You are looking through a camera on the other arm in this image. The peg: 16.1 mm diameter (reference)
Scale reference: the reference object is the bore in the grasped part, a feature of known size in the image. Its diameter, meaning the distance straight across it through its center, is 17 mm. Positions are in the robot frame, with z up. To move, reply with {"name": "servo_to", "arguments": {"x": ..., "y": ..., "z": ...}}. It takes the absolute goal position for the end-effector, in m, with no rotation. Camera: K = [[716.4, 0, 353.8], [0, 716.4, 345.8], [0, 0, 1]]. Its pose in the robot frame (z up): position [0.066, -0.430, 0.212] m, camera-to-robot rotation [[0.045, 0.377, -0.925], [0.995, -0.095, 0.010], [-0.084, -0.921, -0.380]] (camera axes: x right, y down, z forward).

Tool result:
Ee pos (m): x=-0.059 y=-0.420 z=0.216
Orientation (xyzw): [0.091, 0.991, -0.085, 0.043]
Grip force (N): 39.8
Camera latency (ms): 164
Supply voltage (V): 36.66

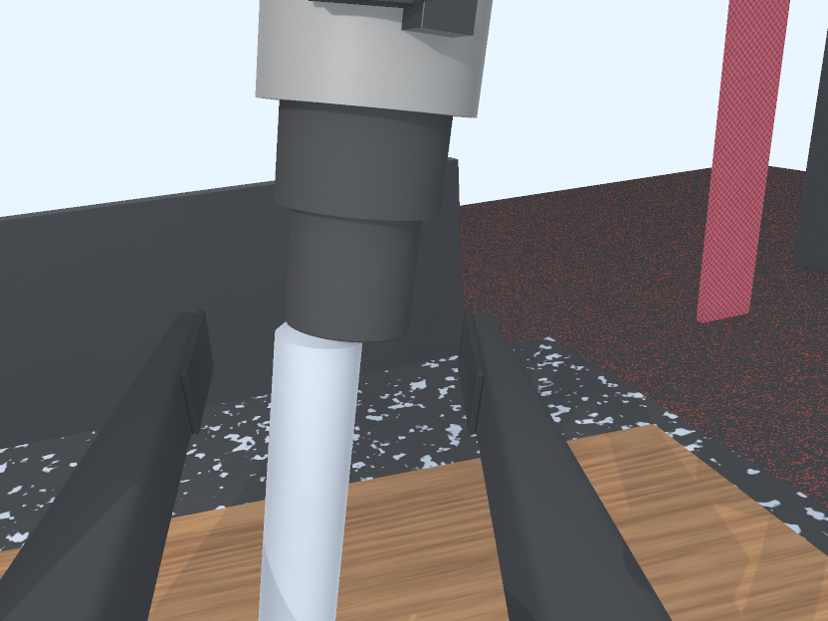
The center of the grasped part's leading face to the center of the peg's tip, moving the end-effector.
{"name": "servo_to", "arguments": {"x": -0.060, "y": -0.425, "z": 0.216}}

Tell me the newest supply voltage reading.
36.66 V
